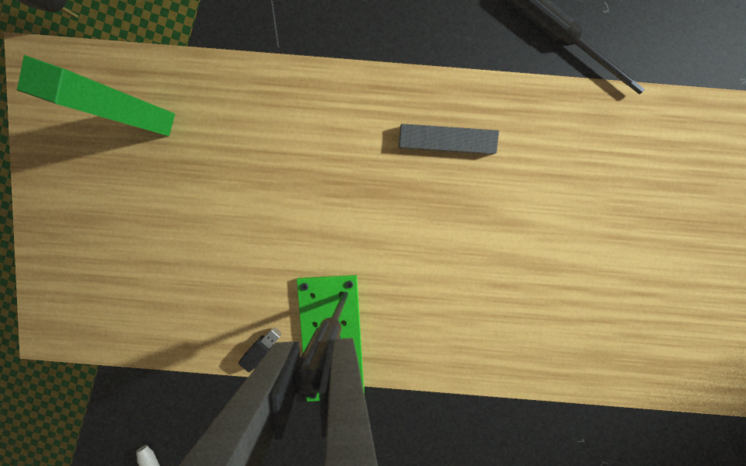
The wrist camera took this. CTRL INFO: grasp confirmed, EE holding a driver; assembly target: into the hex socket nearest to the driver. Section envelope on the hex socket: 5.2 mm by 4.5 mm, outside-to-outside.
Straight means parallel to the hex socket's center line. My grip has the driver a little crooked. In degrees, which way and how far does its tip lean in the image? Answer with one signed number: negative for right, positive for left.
-2.1°
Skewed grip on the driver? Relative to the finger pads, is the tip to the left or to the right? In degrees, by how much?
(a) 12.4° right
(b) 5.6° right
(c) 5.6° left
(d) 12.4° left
b
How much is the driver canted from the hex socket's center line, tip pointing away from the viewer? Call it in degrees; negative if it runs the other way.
-1.8
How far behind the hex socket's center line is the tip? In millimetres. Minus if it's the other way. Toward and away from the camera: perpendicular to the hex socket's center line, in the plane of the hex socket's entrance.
-1.3
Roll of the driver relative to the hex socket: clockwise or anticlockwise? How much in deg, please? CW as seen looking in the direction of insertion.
Hard to tell from this view: somewhere between 10.0° clockwise and 30.0° anticlockwise. I'd look again from closer, or from another side.
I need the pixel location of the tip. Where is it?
(345, 294)
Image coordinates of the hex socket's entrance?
(341, 294)
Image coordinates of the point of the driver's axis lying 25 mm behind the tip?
(340, 306)
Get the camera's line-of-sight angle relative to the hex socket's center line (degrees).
18.3
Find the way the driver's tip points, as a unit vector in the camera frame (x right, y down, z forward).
[0.06, -0.13, 0.99]
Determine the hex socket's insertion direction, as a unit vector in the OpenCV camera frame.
[0.01, -0.12, 0.99]
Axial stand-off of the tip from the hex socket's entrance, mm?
0.2 mm
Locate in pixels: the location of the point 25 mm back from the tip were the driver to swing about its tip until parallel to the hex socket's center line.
(341, 305)
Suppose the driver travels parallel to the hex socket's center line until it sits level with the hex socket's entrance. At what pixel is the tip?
(345, 294)
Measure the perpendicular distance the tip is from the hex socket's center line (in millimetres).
2.9
